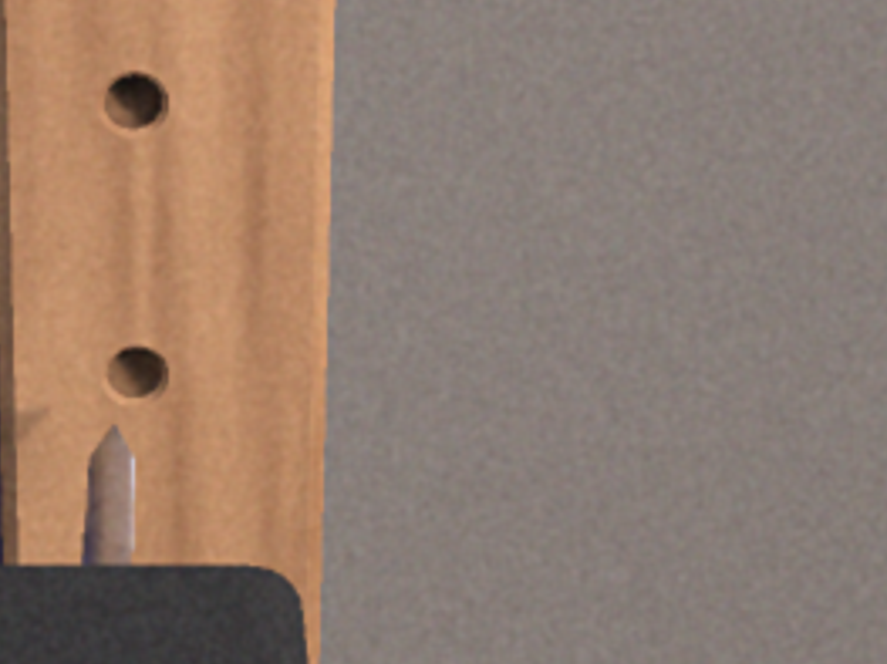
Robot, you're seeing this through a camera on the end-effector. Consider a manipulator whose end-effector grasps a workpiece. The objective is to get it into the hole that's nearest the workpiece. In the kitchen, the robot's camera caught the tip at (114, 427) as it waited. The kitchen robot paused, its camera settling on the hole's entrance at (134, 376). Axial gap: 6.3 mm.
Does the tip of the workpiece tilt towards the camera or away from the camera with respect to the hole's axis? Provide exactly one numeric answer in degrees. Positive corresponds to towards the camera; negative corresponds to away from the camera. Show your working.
If it were straight, the workpiece would be seen about 31° from end-on
It's seen about 30° from end-on
Its back end leans 31 - 30 = 1° towards the camera, so its tip points away from the camera
Answer: -1
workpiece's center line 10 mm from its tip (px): (109, 514)
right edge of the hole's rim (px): (163, 375)
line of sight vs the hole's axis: 30°
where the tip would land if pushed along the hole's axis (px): (112, 377)
